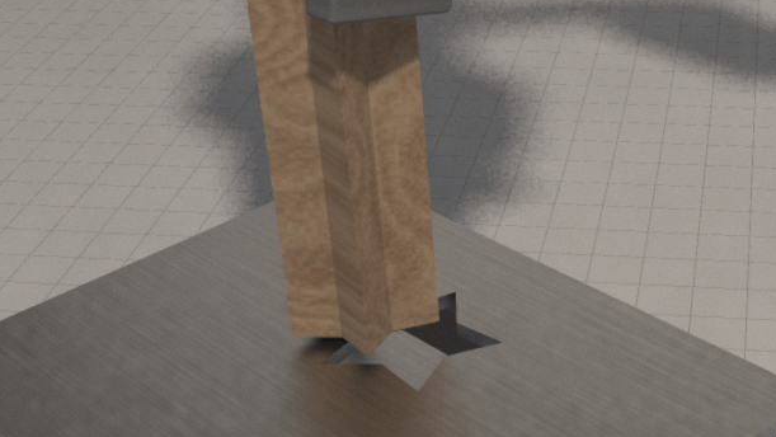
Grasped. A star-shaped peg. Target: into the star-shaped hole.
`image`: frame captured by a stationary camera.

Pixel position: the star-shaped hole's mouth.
(409, 337)
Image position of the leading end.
(365, 318)
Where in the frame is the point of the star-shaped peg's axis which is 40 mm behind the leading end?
(341, 94)
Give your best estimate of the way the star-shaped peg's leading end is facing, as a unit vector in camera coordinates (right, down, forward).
[0.02, 0.87, 0.50]
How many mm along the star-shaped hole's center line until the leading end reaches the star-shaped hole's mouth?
1.1 mm
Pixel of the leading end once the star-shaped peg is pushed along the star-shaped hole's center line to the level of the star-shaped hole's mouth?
(366, 324)
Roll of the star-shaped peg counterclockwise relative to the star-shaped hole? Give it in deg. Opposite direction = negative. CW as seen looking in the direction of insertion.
-2
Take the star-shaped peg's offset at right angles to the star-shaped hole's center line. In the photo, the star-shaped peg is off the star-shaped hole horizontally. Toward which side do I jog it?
The right side
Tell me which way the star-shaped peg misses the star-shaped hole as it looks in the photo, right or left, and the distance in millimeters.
Left, 6.7 millimeters
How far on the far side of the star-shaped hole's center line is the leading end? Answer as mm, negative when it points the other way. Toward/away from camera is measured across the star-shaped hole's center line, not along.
5.2
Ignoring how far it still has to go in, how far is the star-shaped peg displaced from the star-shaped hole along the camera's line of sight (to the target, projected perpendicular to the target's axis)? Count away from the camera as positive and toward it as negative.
+5.2 mm
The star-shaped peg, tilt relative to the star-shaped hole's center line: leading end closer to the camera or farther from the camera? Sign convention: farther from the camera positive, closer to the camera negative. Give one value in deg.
0
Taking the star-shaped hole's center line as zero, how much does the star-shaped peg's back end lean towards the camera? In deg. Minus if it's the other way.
0
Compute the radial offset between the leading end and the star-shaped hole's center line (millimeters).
8.5 mm
